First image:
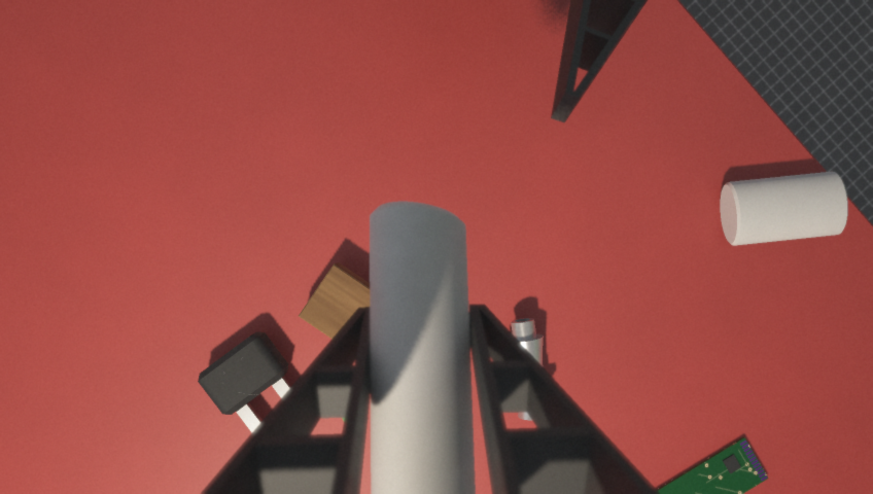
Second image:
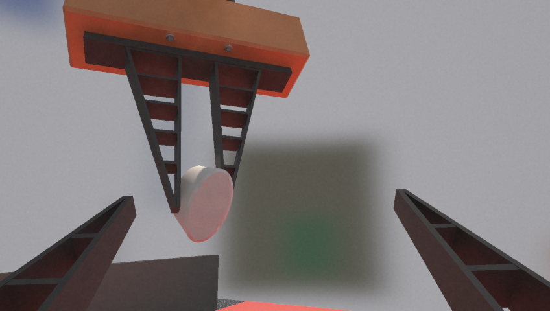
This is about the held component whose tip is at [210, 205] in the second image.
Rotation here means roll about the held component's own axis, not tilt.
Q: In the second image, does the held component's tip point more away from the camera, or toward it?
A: Toward
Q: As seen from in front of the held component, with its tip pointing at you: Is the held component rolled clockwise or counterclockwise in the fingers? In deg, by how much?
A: Clockwise, 18.5 degrees
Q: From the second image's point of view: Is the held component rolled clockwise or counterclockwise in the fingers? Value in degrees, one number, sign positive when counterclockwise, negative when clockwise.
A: -18.5
